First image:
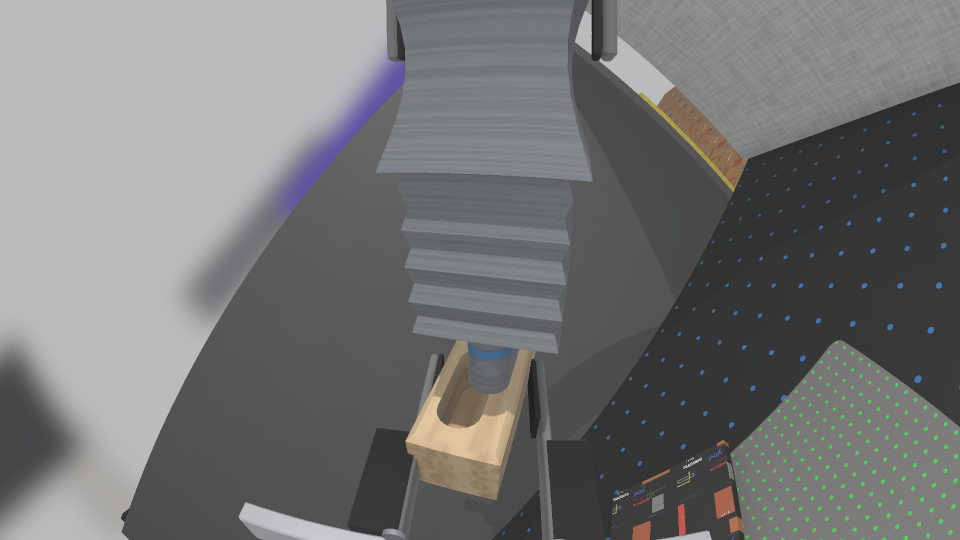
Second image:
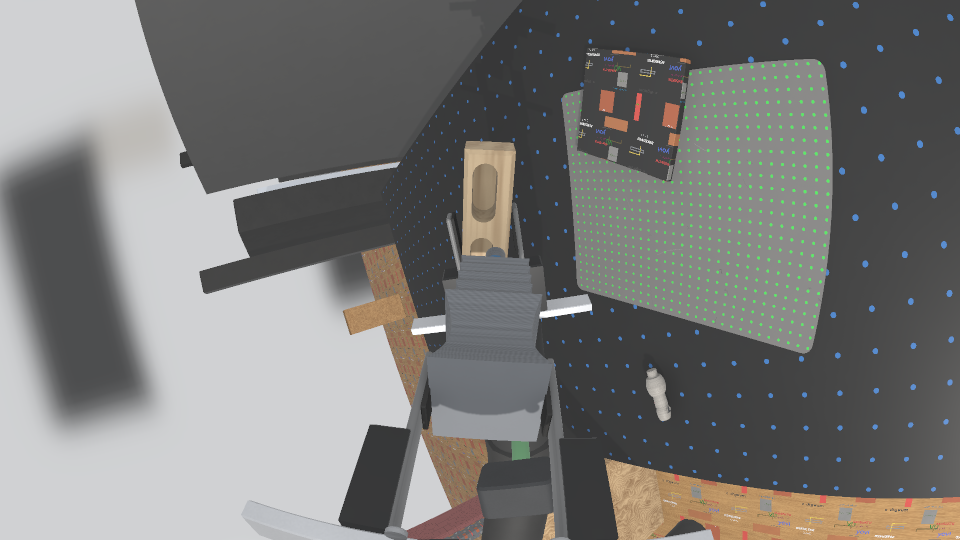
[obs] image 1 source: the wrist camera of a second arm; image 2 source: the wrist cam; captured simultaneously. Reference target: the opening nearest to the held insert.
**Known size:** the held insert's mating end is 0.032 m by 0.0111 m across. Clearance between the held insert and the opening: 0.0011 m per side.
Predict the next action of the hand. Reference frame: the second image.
Tilt the held insert's tail end 3 degrees to the right and 3 degrees away from the viewer, pivoting on its tip. Move the held insert 8 mm to the left and 2 mm away from the viewer. Then push it straight in.
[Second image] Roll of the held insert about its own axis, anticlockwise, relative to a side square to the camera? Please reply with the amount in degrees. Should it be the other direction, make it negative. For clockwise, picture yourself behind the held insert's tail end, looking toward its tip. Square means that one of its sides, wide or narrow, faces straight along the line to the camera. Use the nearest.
0
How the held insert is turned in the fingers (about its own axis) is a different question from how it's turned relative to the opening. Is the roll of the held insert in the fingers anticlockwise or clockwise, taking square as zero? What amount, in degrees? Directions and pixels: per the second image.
0 degrees
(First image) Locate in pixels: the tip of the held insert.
(498, 358)
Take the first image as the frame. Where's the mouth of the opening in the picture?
(470, 385)
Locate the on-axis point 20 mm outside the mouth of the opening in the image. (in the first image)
(470, 336)
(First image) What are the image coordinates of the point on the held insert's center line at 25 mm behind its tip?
(499, 281)
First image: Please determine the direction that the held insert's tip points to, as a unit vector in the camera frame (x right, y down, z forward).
[0.01, 0.90, 0.44]
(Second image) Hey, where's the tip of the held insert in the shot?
(494, 271)
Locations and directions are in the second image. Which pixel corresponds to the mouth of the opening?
(481, 263)
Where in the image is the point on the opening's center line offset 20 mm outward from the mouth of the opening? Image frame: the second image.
(480, 282)
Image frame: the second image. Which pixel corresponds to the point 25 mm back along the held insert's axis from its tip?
(493, 294)
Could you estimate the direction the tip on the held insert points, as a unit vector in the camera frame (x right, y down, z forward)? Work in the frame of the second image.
[0.06, -0.46, 0.88]
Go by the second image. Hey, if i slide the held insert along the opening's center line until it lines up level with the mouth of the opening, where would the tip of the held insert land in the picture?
(494, 261)
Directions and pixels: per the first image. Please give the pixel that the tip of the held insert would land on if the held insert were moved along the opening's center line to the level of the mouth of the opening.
(496, 385)
